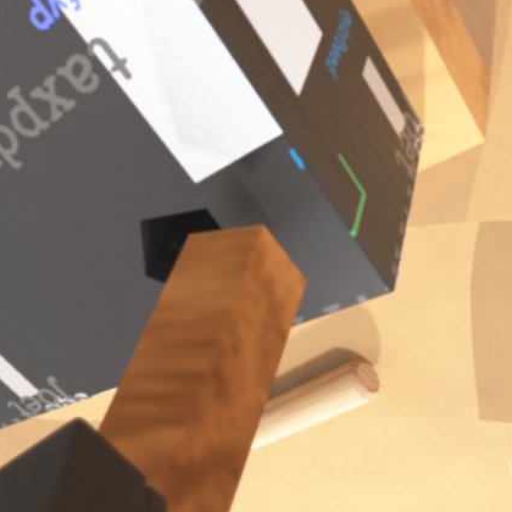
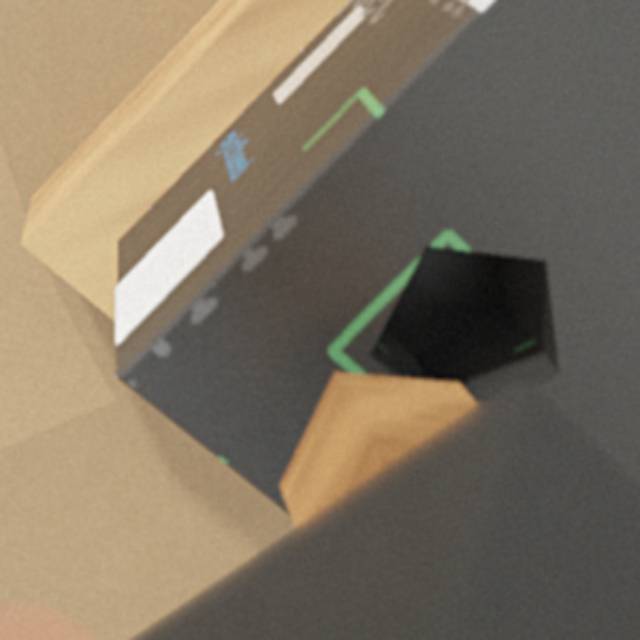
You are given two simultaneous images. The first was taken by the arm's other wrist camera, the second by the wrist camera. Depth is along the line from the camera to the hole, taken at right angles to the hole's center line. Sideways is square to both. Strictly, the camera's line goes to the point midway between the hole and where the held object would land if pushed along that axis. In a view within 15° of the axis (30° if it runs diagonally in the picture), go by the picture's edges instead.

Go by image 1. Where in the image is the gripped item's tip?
x=241, y=270
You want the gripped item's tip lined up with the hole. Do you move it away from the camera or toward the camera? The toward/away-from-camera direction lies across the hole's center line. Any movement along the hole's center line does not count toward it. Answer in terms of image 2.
toward
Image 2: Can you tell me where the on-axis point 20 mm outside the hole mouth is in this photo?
x=545, y=443
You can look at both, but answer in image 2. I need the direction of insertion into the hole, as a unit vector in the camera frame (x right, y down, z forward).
[-0.25, -0.36, 0.90]
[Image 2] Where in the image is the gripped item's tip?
x=385, y=460
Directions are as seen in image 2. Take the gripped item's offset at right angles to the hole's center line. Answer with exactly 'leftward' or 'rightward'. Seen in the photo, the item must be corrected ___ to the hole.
rightward
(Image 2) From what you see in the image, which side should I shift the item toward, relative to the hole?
The right
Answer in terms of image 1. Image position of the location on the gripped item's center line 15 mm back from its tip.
x=199, y=374
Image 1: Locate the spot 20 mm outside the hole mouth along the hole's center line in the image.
x=137, y=370
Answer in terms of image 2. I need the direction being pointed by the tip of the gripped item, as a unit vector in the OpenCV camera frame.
[-0.28, -0.29, 0.91]
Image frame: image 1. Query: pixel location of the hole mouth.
x=188, y=254
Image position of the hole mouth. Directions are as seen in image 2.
x=472, y=334
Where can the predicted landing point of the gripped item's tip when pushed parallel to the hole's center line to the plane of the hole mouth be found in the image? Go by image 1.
x=256, y=229
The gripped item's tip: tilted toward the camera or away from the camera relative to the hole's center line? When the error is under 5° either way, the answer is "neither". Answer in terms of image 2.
neither
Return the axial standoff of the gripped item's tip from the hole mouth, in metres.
0.007
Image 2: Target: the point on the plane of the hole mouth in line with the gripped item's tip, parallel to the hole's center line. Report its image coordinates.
x=369, y=419
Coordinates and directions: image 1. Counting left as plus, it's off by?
-6 mm
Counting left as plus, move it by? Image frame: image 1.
6 mm
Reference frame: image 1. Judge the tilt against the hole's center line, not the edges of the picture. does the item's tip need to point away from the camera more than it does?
yes
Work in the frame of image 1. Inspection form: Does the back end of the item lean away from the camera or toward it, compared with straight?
The back end leans 4.4° away from the camera.
